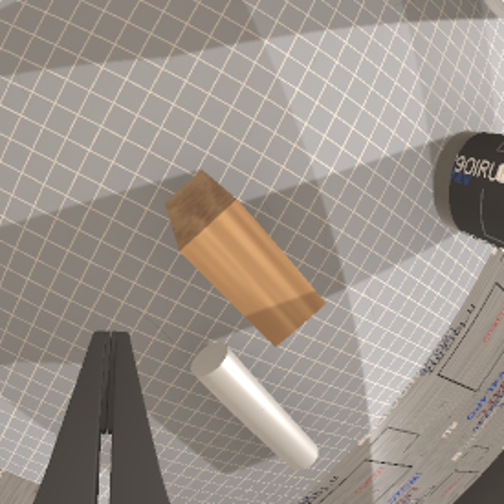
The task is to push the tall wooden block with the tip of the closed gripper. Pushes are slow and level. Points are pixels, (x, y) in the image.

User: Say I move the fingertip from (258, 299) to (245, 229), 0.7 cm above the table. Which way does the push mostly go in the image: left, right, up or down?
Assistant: up

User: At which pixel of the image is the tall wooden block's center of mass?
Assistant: (235, 246)

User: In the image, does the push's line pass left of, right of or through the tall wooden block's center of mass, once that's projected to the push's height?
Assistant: Right of it

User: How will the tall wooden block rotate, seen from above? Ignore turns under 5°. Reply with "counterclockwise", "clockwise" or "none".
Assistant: counterclockwise
